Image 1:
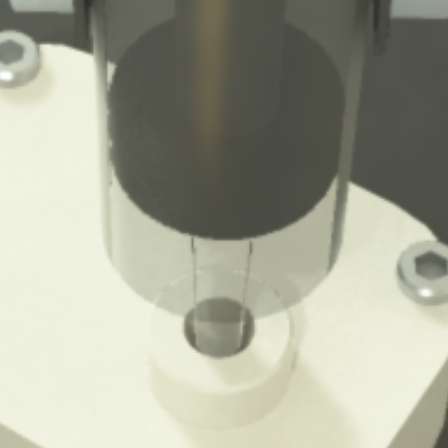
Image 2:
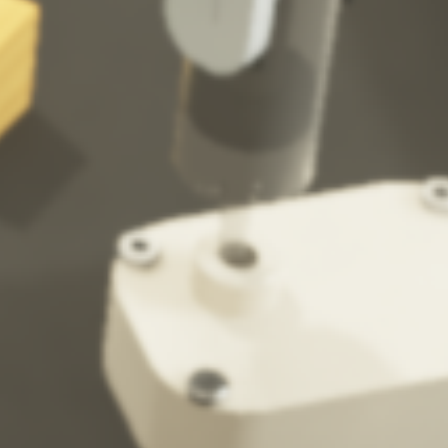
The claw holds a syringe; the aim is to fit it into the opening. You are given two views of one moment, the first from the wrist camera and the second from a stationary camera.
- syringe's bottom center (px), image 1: [218, 339]
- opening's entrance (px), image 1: [219, 327]
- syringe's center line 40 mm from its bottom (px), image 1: [229, 22]
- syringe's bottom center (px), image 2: [231, 249]
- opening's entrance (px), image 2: [238, 255]
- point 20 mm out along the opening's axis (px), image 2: [253, 148]
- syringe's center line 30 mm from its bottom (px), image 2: [252, 88]
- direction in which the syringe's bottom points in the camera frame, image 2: [-0.05, 0.76, 0.65]
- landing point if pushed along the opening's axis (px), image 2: [230, 250]
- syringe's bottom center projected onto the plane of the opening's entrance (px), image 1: [218, 340]

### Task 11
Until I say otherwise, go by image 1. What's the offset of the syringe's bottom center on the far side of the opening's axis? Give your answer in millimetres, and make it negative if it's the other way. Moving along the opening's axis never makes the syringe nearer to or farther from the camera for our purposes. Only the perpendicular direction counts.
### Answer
-1.4

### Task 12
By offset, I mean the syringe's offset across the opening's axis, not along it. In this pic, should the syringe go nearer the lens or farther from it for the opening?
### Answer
Farther

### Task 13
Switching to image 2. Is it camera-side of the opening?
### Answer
No.

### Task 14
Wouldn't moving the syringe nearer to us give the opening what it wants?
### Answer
Yes
